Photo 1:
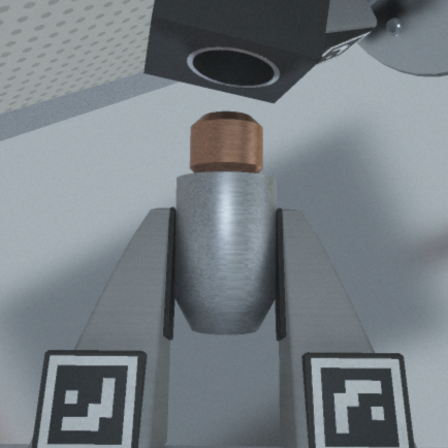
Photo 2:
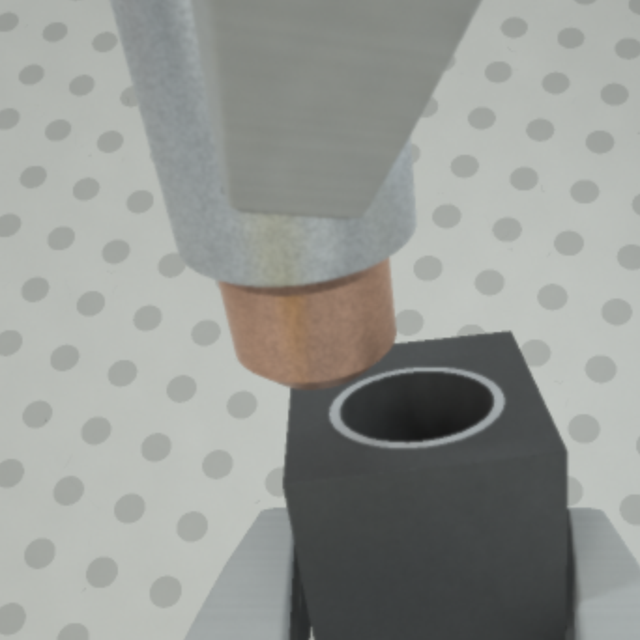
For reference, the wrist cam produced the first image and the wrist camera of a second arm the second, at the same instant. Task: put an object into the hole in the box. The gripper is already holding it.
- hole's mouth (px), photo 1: [233, 69]
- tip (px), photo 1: [226, 118]
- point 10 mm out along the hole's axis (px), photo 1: [225, 114]
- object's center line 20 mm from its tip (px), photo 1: [226, 206]
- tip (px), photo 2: [319, 358]
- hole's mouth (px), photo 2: [416, 404]
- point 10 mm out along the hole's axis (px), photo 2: [408, 319]
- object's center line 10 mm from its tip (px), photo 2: [304, 268]
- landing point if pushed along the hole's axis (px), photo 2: [329, 423]
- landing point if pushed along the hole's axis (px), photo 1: [232, 86]
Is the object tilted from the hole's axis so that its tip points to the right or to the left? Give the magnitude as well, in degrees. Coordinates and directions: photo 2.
0.1° left
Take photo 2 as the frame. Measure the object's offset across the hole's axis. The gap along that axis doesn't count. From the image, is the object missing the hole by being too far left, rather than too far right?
Yes
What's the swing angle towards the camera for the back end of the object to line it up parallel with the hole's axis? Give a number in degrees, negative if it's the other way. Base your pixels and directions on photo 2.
-8.5
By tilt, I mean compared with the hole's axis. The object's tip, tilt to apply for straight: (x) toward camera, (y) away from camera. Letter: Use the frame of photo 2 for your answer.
x
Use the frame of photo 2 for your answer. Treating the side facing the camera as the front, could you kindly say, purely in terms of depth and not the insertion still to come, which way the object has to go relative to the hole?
Toward the back
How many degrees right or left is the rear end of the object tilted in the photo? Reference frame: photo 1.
8.4° right.
